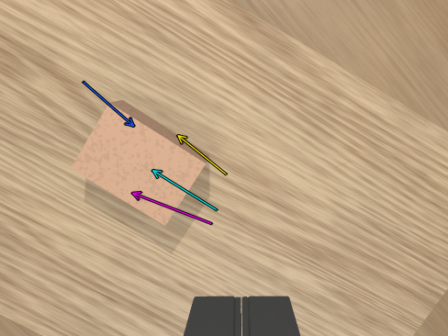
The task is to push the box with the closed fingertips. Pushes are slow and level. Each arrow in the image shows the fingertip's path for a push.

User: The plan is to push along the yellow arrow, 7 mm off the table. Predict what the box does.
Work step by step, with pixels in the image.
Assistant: The push goes from (225, 174) to (178, 135).
In the image, it goes mostly left.
The center of mass is at (143, 161).
The push's line passes above the center of mass.
Pushing left, above the center of mass, turns it counterclockwise.
Answer: It slides, and turns counterclockwise by about 40° (seen from above).
